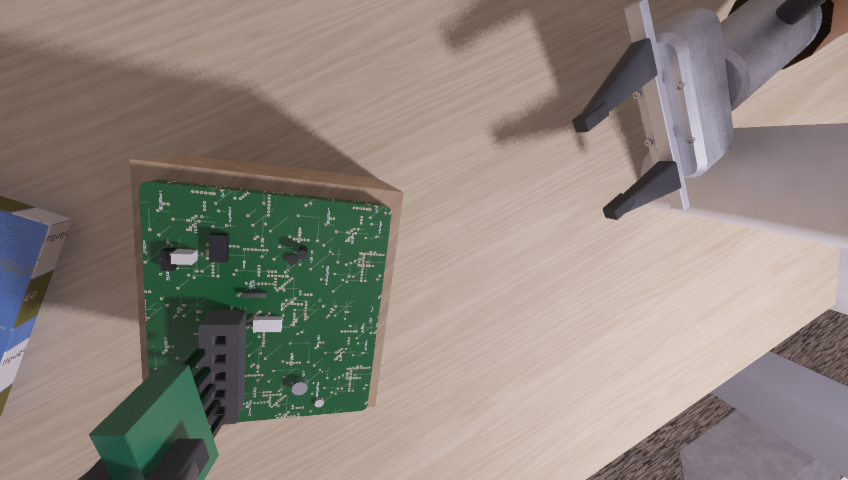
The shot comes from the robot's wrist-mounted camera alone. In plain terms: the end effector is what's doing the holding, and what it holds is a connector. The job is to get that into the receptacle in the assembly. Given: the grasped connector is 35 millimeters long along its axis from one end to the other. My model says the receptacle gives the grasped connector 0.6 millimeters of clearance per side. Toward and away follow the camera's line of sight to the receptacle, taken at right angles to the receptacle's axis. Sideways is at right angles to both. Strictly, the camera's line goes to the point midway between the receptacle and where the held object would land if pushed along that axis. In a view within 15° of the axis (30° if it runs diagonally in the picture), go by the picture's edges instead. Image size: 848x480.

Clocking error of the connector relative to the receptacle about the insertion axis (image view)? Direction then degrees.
CCW 9 deg
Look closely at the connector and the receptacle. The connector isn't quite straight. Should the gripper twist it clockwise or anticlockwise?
clockwise
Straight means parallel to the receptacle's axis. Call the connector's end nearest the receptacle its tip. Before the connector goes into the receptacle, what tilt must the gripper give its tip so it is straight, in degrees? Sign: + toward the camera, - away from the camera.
-13°
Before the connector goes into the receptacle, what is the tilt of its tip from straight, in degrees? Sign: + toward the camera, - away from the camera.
+13°
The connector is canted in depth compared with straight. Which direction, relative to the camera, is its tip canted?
Toward the camera
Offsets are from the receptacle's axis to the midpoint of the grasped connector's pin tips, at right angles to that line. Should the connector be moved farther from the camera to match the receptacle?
Yes
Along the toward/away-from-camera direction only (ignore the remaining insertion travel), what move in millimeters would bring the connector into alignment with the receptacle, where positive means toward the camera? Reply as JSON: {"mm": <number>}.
{"mm": -2.5}
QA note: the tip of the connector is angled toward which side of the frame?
Right
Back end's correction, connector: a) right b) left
a
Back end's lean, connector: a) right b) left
b
